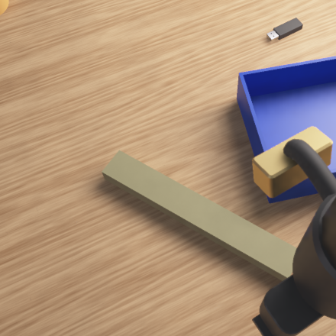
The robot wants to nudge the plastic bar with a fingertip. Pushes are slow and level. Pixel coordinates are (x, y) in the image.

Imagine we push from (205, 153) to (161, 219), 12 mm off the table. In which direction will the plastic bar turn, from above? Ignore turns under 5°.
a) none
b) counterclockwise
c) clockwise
b

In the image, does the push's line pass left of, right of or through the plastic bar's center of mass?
Left of it

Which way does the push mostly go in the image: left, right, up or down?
down
